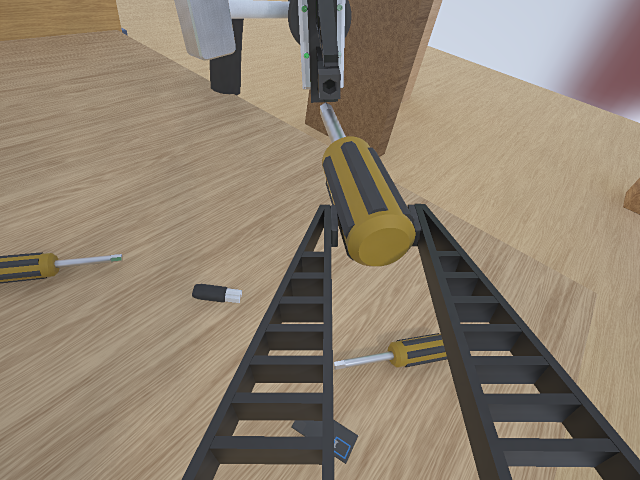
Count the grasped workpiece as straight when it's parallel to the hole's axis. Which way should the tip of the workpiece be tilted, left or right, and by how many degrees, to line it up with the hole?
Right, 6 degrees
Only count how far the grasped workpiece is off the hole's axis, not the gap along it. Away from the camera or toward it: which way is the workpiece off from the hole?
away
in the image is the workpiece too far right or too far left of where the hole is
too far left
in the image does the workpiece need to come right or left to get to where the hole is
right
